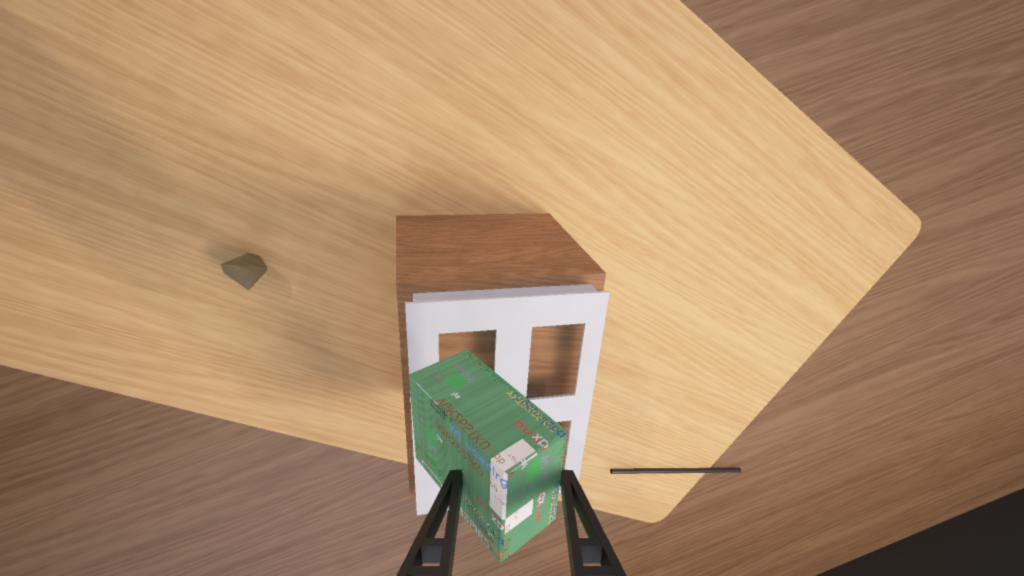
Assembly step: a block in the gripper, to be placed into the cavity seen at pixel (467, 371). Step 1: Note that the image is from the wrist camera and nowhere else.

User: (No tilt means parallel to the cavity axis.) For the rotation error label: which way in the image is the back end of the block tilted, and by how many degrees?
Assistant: Right, 27.2°
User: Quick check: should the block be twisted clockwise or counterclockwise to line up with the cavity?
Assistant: clockwise
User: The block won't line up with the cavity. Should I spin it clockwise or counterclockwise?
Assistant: Spin it 1.6° clockwise.
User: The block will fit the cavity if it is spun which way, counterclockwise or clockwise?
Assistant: clockwise
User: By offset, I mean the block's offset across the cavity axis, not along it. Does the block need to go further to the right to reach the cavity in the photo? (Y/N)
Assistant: Y
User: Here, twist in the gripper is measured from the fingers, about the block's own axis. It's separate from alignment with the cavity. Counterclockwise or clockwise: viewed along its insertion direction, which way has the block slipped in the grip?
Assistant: It has slipped clockwise in the grip.
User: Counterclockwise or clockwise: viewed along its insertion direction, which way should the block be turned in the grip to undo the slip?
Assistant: It should be turned counterclockwise in the grip.
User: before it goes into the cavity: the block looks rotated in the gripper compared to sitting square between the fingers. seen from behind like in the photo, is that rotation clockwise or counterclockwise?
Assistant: clockwise
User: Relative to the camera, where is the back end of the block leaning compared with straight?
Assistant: Away from the camera
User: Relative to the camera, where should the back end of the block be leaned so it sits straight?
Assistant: Toward the camera
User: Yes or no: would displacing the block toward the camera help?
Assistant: No
